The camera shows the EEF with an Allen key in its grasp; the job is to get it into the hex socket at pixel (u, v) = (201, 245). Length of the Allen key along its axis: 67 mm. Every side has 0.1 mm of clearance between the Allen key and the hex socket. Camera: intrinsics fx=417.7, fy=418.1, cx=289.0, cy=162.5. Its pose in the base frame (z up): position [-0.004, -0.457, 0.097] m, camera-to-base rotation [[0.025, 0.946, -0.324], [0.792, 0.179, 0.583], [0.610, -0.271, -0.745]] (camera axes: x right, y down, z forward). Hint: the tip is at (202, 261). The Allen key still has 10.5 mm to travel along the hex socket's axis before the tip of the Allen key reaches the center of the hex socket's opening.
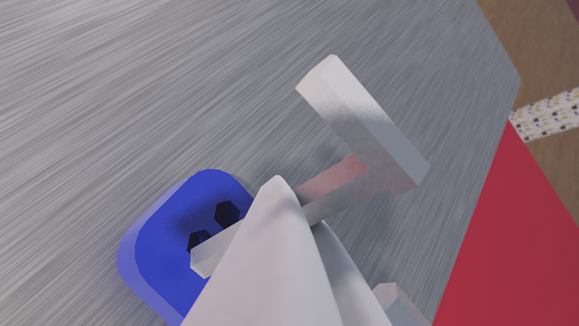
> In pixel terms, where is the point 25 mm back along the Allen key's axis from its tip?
(262, 229)

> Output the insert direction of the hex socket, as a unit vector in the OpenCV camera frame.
[-0.61, 0.27, 0.74]

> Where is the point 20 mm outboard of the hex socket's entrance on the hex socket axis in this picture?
(236, 235)

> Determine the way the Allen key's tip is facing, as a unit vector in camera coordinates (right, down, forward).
[-0.68, 0.44, 0.58]

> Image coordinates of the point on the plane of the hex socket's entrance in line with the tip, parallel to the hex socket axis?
(186, 265)

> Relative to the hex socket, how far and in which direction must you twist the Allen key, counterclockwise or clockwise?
Twist it 4.6° clockwise.

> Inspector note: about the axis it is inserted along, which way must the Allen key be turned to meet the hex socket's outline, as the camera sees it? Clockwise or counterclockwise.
clockwise

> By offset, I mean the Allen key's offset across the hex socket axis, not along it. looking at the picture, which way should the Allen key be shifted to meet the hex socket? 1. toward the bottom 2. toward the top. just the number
2

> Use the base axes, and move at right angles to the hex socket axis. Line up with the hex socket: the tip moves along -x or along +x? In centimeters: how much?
0.6 cm -x

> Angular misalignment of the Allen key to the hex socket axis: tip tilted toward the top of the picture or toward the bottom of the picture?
Down

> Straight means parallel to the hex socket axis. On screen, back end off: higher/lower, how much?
Higher, 9.9°

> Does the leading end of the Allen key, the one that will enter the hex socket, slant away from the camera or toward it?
toward

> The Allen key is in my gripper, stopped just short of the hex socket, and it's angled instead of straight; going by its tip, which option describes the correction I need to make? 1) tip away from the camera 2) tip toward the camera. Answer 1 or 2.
1

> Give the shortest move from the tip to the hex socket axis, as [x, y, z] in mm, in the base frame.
[-6.0, 4.6, 0.0]

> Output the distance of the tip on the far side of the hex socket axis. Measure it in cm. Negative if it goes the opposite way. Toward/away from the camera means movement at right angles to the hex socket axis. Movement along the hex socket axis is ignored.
-0.6

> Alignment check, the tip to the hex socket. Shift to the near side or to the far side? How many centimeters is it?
0.6 cm to the far side

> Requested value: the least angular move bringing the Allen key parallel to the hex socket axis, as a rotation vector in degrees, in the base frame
[7, 12, 0]
